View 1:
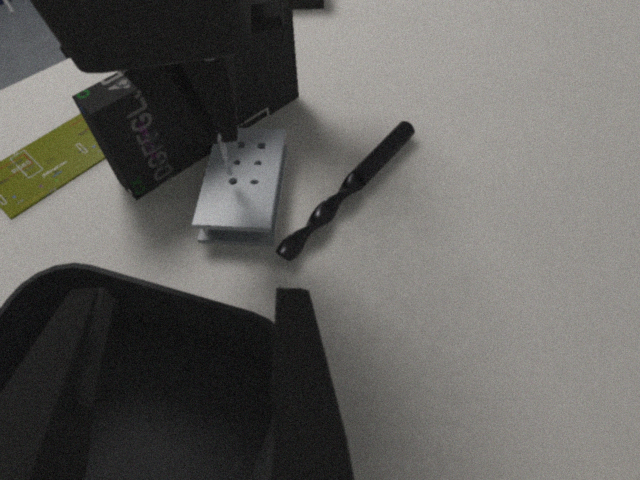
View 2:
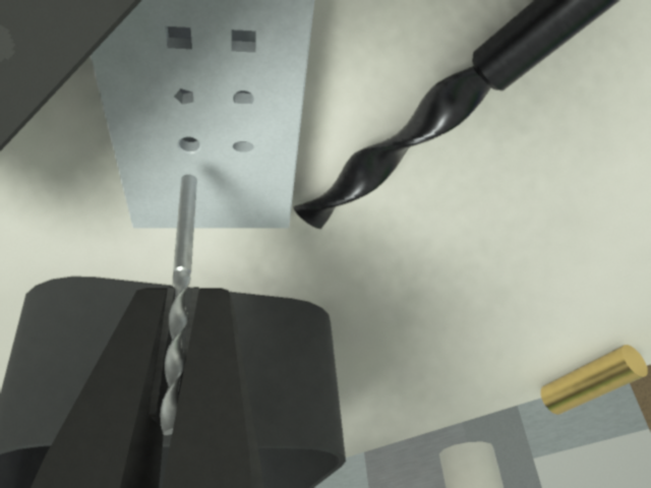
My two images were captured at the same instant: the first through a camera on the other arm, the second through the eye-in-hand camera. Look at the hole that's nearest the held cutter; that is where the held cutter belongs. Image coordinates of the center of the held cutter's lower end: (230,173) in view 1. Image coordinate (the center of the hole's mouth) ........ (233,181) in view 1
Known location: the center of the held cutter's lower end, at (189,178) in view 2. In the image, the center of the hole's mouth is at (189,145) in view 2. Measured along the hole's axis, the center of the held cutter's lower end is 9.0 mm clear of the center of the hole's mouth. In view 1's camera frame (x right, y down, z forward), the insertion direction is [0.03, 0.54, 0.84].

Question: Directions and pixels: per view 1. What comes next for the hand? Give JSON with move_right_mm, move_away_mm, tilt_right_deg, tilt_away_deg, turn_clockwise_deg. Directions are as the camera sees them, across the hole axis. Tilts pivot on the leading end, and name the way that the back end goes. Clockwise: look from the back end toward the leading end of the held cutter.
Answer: {"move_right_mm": 0.5, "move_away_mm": 1.9, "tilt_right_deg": 0, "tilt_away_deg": 0, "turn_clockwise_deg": 0}
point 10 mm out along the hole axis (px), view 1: (230,169)
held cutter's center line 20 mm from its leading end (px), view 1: (223,148)
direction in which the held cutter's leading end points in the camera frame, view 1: [0.03, 0.54, 0.84]
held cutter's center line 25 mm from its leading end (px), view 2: (182,267)
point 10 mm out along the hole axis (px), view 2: (187,176)
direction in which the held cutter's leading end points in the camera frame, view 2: [-0.09, -0.80, 0.59]
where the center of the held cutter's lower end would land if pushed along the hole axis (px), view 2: (191,151)
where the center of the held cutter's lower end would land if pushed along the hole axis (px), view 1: (232,183)
